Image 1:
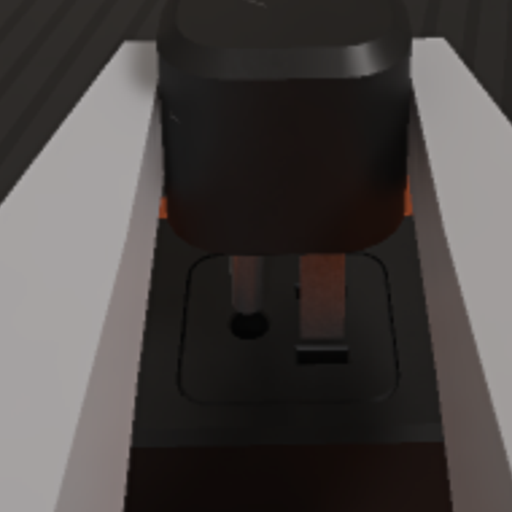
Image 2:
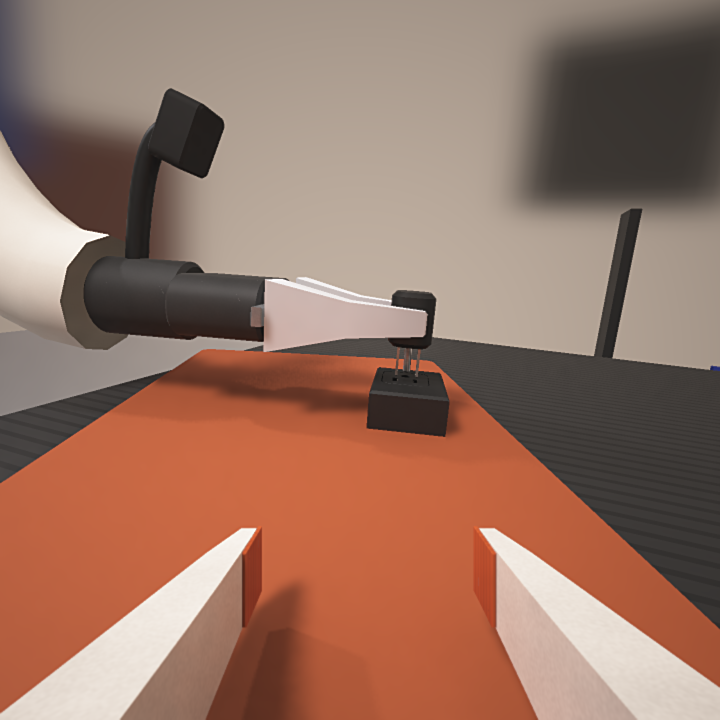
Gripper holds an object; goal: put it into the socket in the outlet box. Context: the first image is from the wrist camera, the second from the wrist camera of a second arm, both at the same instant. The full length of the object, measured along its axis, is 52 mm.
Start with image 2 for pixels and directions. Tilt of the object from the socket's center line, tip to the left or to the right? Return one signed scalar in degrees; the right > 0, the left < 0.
0
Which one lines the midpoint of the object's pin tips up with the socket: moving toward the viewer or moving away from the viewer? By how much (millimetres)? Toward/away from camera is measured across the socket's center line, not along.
Toward, 0.2 mm
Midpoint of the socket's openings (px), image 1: [287, 322]
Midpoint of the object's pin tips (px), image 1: [286, 303]
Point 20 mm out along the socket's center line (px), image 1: [287, 217]
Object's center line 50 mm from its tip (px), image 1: [284, 16]
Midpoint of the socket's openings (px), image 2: [405, 378]
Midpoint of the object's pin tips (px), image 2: [406, 373]
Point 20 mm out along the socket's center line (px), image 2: [408, 347]
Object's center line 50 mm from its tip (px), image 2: [414, 294]
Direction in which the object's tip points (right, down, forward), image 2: [-0.07, 0.97, 0.21]
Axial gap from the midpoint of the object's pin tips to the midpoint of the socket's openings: 3.3 mm
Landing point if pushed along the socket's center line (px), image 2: [405, 378]
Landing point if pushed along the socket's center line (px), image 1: [286, 320]
